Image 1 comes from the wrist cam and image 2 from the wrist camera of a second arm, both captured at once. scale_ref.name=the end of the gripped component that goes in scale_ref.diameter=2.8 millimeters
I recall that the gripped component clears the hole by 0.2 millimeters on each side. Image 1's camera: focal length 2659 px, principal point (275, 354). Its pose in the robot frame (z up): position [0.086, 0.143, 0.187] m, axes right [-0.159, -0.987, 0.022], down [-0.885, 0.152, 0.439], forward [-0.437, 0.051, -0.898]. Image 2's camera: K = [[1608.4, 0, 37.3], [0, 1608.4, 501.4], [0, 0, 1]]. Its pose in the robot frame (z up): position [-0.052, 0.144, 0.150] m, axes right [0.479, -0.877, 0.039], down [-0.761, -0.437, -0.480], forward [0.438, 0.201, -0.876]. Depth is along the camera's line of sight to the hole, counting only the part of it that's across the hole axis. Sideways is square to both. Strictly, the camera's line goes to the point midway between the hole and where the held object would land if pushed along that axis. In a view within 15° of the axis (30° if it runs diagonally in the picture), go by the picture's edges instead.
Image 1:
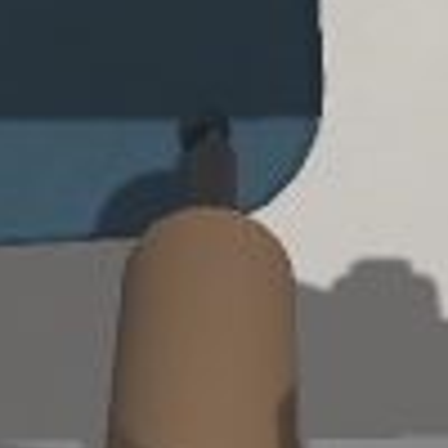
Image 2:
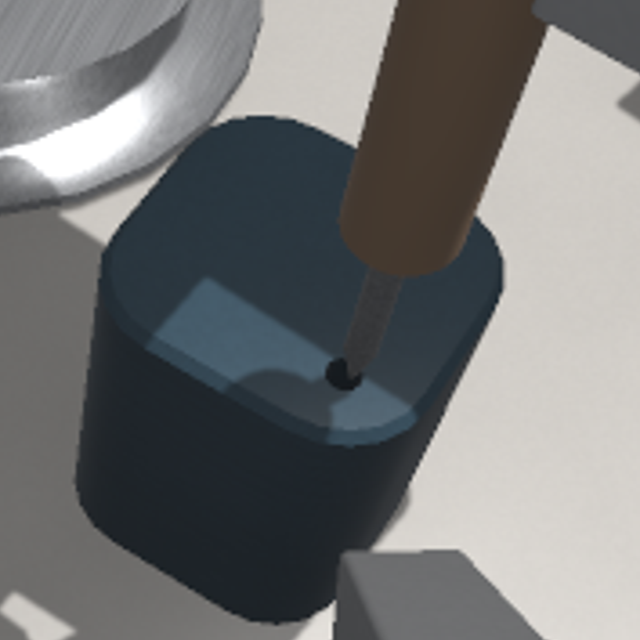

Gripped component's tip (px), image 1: (214, 131)
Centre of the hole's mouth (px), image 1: (203, 132)
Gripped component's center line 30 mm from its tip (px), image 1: (205, 367)
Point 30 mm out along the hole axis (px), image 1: (201, 350)
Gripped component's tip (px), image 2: (351, 376)
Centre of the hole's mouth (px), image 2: (344, 374)
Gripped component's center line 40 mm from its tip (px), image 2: (464, 35)
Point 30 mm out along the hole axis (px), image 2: (434, 133)
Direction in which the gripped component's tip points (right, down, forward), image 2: [0.00, 0.47, 0.88]
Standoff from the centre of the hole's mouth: 0 mm
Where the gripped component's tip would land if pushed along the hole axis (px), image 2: (351, 377)
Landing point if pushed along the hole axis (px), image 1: (214, 130)
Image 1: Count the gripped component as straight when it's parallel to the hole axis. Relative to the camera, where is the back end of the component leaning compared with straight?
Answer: Away from the camera
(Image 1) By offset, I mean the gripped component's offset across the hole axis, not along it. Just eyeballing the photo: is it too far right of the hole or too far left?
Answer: It's too far right.
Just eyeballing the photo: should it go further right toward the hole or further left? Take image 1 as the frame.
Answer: It should go further left.
